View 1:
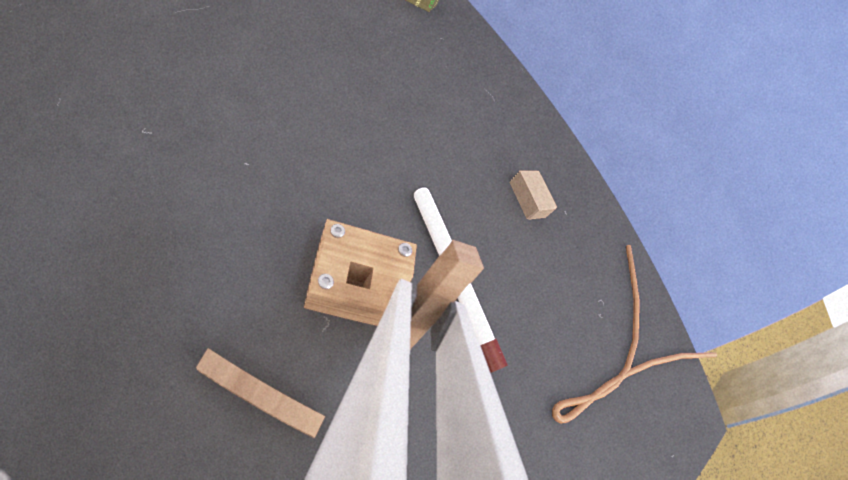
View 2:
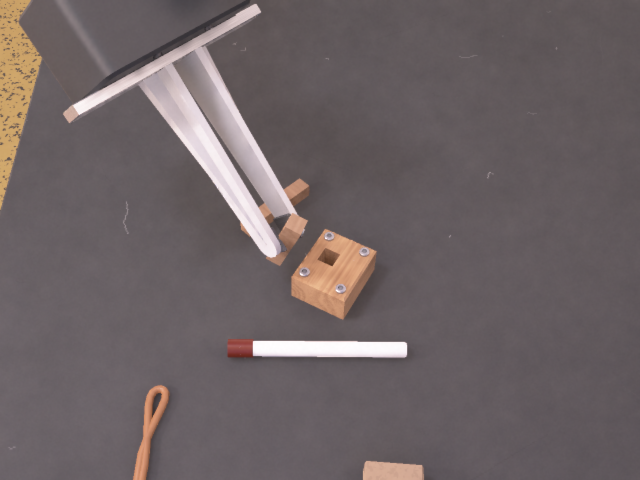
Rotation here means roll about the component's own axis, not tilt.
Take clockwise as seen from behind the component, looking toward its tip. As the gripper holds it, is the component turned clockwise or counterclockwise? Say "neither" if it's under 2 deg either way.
Counterclockwise

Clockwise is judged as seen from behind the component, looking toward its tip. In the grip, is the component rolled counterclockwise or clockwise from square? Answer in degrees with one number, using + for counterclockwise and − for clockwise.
+21

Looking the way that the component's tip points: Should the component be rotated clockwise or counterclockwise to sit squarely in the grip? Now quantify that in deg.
21 deg clockwise

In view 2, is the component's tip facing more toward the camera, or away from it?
Away
